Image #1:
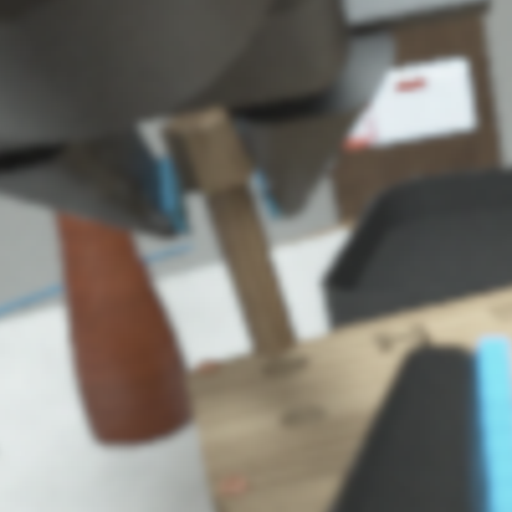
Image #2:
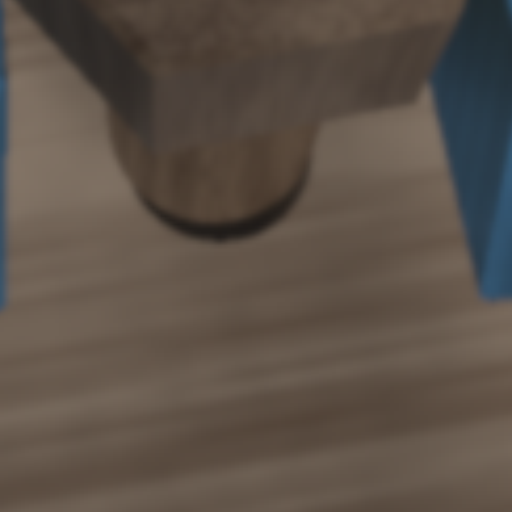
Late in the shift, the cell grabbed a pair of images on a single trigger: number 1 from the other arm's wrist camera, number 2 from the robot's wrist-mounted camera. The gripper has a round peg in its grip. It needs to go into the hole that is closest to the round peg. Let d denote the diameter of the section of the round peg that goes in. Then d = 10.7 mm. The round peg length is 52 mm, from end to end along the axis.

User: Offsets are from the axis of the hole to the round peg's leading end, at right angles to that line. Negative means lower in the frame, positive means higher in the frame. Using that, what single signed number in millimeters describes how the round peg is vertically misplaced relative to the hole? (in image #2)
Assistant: -2 mm

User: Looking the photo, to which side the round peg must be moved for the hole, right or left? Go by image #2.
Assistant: Right

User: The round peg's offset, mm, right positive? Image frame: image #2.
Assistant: -2 mm

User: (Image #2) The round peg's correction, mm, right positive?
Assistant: 2 mm

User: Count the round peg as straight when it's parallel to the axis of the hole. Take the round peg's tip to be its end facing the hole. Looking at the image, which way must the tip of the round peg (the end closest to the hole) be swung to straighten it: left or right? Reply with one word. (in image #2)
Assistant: left

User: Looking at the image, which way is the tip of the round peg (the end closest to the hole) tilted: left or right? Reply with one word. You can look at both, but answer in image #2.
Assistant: right
